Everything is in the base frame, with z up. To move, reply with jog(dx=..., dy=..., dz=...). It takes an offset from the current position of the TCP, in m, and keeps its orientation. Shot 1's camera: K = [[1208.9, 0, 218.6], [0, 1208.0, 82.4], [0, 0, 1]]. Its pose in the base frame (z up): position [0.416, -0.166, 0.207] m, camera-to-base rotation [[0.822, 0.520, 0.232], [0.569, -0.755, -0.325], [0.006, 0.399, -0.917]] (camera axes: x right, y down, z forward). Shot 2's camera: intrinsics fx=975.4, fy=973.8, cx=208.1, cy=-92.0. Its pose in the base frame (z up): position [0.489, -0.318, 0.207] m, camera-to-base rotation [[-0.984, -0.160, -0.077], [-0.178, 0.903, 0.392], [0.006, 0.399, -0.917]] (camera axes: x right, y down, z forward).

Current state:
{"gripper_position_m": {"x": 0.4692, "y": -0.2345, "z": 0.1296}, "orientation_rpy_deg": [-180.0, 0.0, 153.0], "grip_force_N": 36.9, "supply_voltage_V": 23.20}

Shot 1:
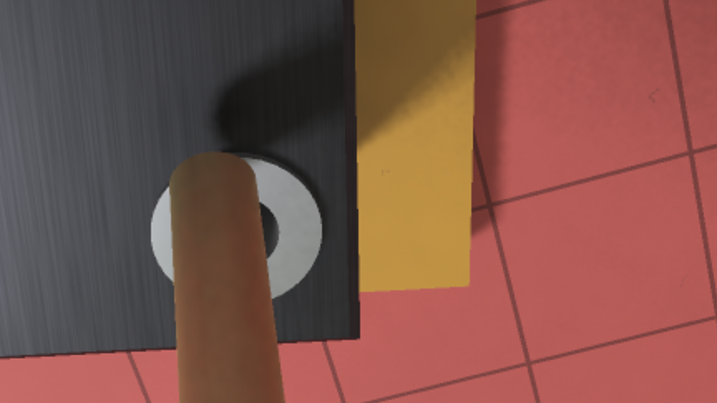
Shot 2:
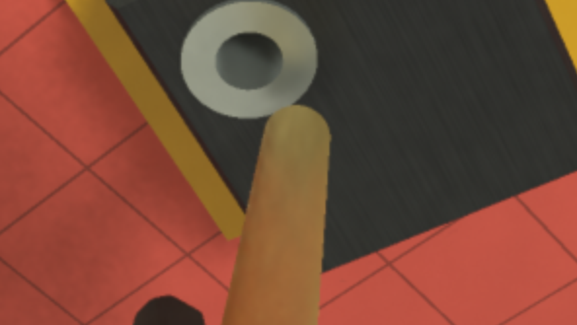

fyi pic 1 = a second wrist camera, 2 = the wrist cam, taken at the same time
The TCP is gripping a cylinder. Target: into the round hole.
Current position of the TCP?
{"x": 0.4692, "y": -0.2345, "z": 0.1296}
